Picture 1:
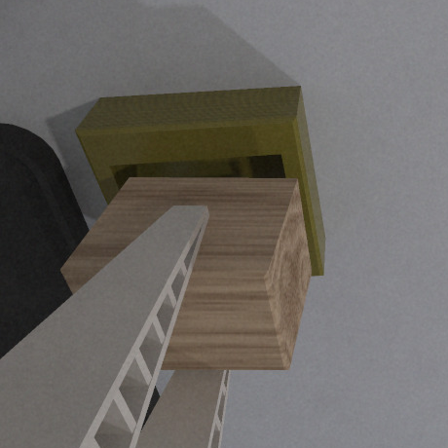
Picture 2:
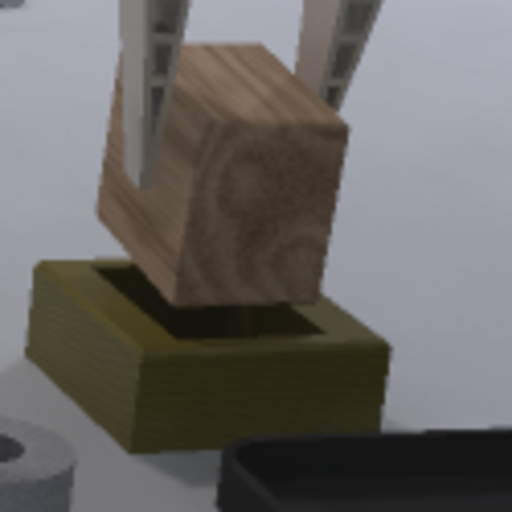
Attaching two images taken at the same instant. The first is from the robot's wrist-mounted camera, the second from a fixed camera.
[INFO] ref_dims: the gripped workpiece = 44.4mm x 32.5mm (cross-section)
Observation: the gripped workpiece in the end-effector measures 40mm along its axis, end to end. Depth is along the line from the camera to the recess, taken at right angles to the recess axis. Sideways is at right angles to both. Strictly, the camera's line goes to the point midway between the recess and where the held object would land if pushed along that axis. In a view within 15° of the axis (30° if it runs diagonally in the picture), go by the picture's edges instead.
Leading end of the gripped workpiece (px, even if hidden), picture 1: (227, 225)
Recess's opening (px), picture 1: (211, 211)
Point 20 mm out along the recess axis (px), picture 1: (198, 254)
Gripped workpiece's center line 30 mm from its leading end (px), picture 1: (195, 297)
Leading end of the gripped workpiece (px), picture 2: (203, 261)
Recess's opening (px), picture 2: (206, 299)
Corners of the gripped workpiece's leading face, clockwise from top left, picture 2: (100, 220), (232, 218), (311, 303), (173, 307)
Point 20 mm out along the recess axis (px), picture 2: (218, 207)
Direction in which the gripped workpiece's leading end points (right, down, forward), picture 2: [-0.14, 0.90, 0.42]
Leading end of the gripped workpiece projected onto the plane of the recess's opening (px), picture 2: (200, 291)
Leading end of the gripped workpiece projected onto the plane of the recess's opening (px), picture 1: (230, 212)
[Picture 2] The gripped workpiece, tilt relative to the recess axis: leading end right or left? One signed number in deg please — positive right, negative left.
-2.3
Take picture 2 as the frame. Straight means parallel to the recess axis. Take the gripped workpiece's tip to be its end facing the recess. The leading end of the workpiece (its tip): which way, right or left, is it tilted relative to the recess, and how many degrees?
Left, 2.3°
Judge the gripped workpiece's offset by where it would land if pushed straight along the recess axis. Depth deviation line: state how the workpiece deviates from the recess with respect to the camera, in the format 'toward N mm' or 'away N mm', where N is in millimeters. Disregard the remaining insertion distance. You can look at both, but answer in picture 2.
away 5.0 mm
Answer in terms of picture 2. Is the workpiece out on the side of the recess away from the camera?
Yes
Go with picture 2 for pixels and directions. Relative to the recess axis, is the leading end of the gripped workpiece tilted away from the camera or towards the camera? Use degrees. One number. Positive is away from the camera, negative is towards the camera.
5.5
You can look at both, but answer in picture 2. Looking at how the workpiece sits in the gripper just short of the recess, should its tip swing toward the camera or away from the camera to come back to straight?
Its tip should swing 5.5° toward the camera.
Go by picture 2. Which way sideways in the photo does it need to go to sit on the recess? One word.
right
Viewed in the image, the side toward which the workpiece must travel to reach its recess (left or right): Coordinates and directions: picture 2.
Right
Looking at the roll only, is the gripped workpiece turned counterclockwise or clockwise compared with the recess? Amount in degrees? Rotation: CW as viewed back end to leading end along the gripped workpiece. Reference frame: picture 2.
Clockwise, 1.5°
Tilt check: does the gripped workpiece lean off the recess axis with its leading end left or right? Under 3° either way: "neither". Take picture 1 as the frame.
Right
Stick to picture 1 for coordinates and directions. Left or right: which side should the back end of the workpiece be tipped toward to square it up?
Right
